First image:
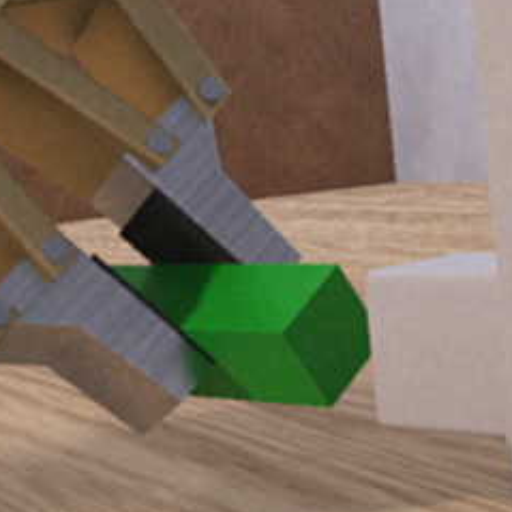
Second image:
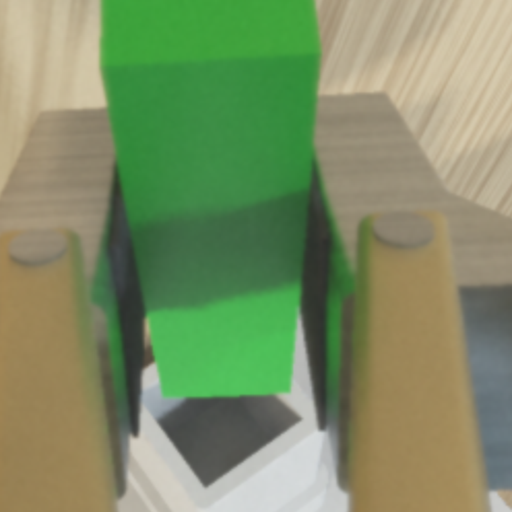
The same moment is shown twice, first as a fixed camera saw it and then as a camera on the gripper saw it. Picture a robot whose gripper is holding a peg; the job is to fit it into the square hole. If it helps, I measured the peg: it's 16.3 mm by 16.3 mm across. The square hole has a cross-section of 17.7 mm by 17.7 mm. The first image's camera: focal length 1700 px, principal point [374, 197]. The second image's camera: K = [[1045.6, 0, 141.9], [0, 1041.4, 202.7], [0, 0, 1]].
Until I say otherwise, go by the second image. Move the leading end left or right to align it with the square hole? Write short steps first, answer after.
Leading end at [223, 337], square hole at [218, 406]
Gap along the axis ≈ 21.2 mm
Pushed straight in, it lands at [226, 396]
Its miss has a component of 8.5 px right
Scale that way ≈ 6.77 px/mm
Offset = 8.5 / 6.77 = 1.3 mm
=> Left
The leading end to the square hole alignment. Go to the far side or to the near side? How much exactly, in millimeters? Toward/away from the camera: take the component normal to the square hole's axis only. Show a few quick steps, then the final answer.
The second image: leading end at [223, 337], square hole at [218, 406]
The first image: leading end at [335, 335], square hole at [423, 338]
Let g be the gap along the axis, d the offset away from the second image's camera, and s the offset to the right in the second image
s ≈ 1.3 mm
In the second image it looks 8.9 mm out along the axis: 0.36 g + 0.93 d - 0.01 s = 8.9
In the first image it looks 14.2 mm out along the axis: 0.73 g - 0.48 d - 0.49 s = 14.2
Solving: g = 21.2 mm, d = 1.4 mm
=> Near side, 1.4 mm
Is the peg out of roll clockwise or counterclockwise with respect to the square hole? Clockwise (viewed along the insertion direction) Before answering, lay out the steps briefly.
Across its leading end, its midline runs from [161, 339] to [285, 334]
Matched to the square hole, that would run from [172, 371] to [272, 304]
So it's rolled about 34° clockwise
=> Clockwise
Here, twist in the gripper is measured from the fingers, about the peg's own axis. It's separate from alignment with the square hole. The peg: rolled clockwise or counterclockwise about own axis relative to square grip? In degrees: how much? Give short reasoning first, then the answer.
Across its leading end, its midline runs from [161, 339] to [285, 334]
Square in the fingers, that would run from [161, 339] to [285, 334]
So it's rolled about 0°
=> 0 degrees
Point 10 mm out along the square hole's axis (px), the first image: [376, 336]
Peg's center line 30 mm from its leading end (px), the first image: [214, 330]
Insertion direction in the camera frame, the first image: [0.71, -0.03, -0.70]
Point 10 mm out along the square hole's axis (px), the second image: [216, 380]
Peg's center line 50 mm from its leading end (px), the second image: [211, 107]
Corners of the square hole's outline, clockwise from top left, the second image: [135, 394], [230, 330], [303, 419], [205, 489]
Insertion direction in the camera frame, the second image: [0.09, 0.53, 0.85]
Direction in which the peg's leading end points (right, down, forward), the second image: [0.09, 0.53, 0.85]
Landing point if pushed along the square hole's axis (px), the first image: [432, 339]
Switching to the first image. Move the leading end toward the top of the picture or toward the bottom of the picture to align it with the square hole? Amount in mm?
Up, 0.2 mm
